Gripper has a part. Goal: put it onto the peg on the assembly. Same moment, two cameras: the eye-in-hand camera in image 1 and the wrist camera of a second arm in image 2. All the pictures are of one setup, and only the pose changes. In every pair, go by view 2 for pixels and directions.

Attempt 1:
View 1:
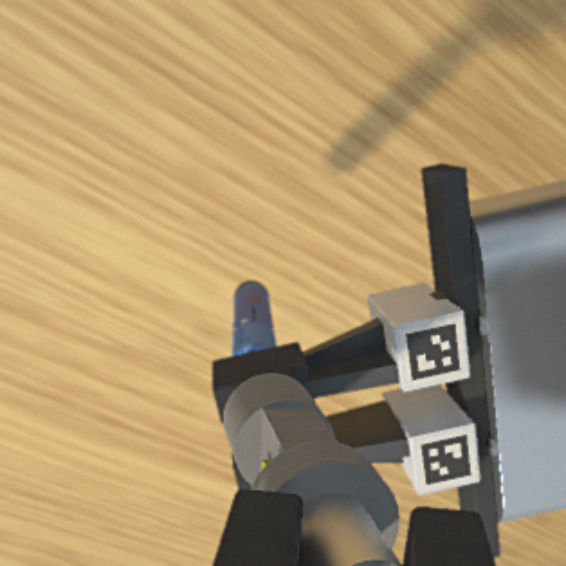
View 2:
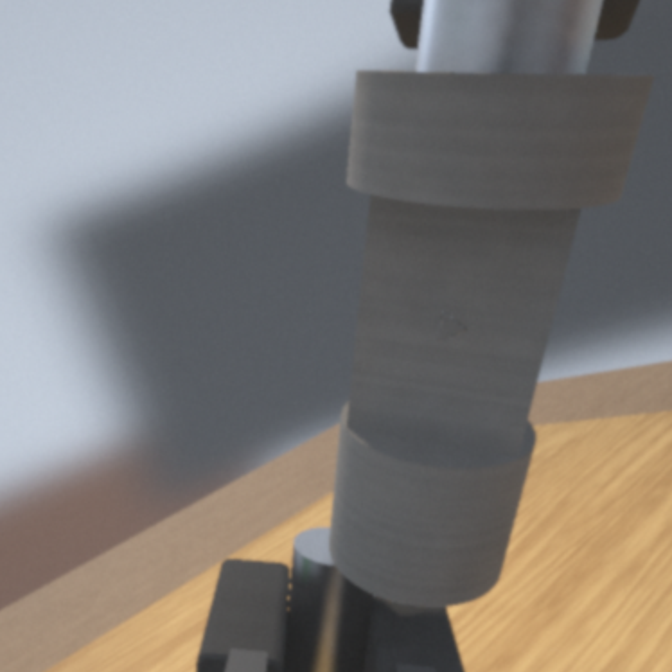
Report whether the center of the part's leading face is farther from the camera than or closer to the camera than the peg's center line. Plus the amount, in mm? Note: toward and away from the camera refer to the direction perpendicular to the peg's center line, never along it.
2.7 mm closer

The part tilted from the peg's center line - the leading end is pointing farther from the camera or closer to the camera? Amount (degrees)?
9° farther

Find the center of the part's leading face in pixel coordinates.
(413, 553)

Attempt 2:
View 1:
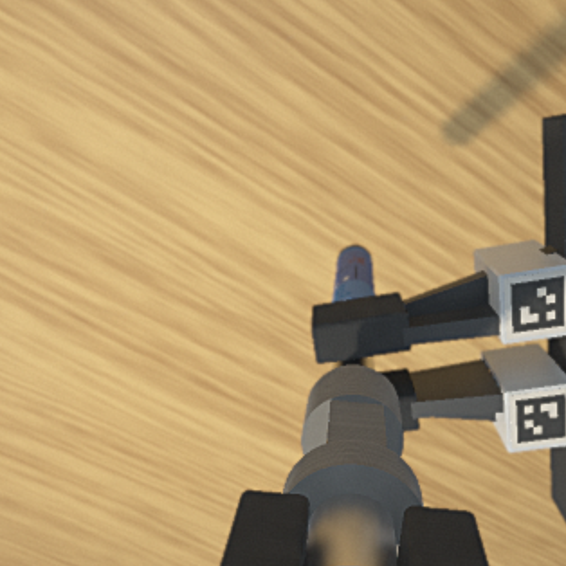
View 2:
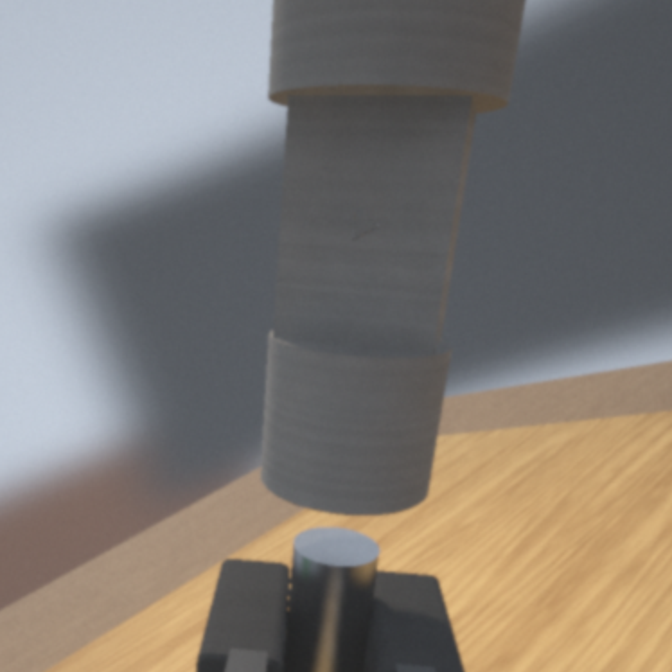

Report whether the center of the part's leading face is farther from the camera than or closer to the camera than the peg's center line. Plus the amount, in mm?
0.0 mm

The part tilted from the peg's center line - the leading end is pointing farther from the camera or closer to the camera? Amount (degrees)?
0°

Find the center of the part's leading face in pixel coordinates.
(343, 482)

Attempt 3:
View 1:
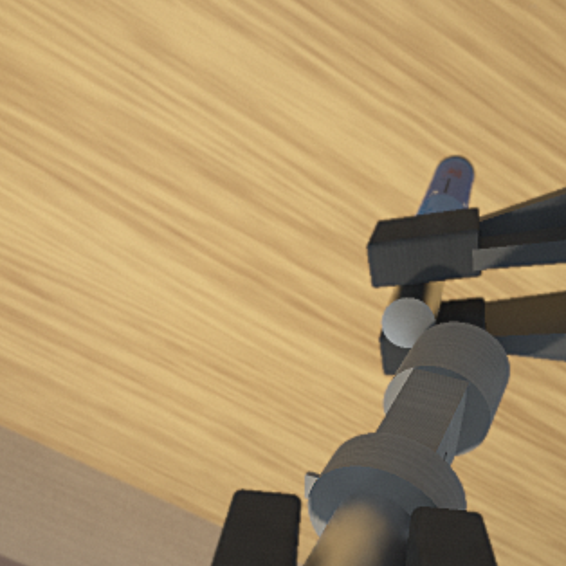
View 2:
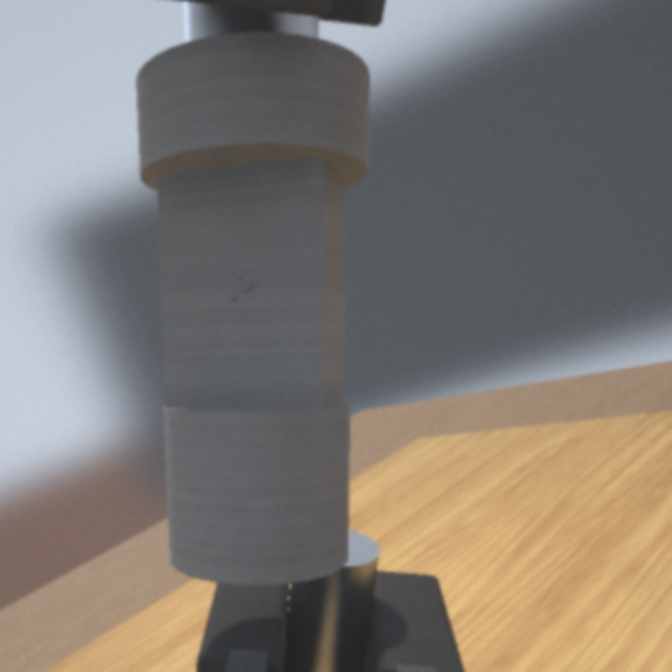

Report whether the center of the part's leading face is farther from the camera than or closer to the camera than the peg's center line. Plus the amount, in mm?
10.5 mm closer

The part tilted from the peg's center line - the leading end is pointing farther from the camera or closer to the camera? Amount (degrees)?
12° closer

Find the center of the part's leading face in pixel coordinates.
(258, 558)
